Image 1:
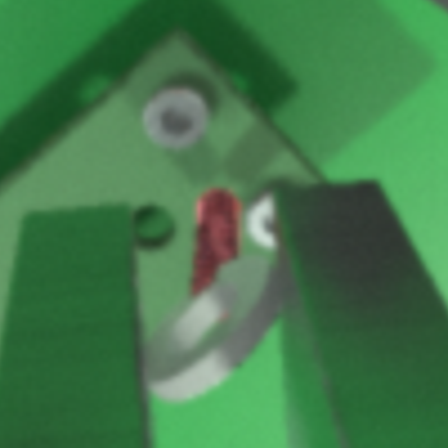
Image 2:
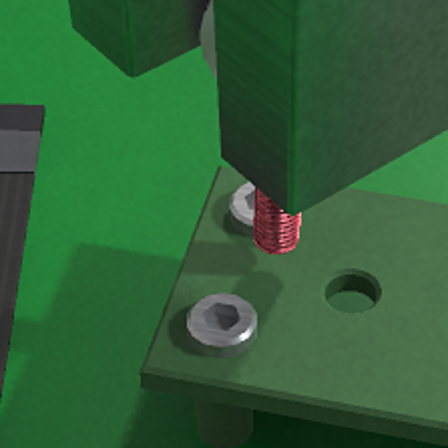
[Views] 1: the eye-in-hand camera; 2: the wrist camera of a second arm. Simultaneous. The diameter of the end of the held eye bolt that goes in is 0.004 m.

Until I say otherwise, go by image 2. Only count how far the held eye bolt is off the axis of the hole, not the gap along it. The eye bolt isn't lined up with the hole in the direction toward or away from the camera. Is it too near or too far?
Too far

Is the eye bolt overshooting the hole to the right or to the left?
left

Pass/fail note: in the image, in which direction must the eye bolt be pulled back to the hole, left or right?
Right

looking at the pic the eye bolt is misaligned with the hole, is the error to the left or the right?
to the left
